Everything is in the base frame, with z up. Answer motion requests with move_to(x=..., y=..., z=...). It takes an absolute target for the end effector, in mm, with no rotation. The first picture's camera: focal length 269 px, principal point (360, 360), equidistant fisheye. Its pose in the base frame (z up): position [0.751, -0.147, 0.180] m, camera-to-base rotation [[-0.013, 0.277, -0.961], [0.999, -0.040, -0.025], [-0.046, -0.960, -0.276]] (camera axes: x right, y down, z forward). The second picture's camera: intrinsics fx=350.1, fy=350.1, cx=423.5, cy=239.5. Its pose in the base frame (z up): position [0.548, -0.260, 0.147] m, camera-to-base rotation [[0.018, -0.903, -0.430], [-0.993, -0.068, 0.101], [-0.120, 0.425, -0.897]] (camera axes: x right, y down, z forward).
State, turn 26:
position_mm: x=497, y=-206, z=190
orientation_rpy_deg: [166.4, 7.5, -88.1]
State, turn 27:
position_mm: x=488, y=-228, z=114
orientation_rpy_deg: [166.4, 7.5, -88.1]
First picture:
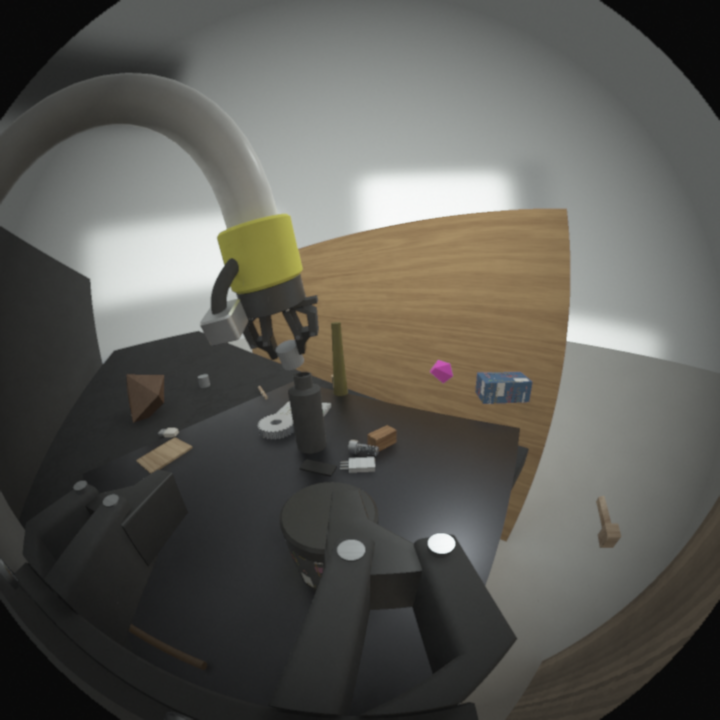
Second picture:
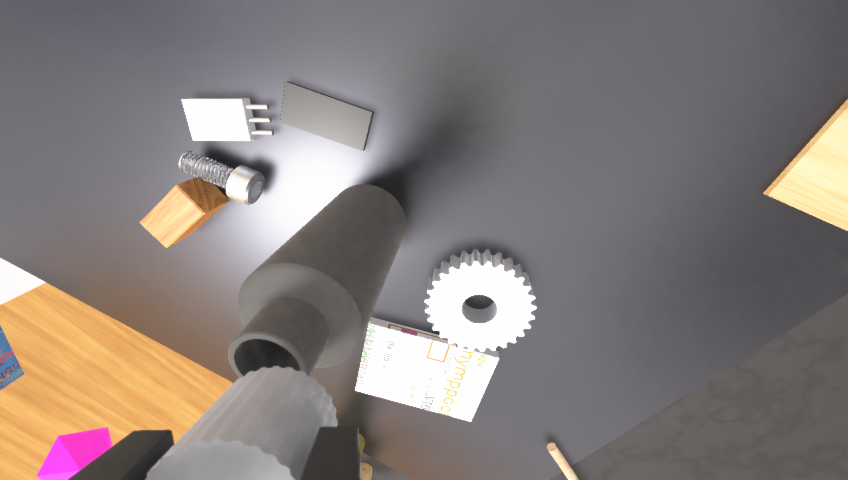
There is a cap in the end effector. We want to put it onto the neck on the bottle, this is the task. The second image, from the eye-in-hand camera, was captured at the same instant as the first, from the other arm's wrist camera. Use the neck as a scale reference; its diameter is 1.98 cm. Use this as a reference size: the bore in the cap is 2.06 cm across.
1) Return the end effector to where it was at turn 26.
move_to(x=497, y=-206, z=190)
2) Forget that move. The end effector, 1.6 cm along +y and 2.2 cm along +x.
move_to(x=510, y=-212, z=114)
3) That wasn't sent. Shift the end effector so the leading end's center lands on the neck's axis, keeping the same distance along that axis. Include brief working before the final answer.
Now at x=488, y=-228, z=114
Move by x=2, y=9, z=0
x: 488 + 2 = 490
y: -228 + 9 = -219
z: 114 + 0 = 114
Answer: move_to(x=490, y=-219, z=114)
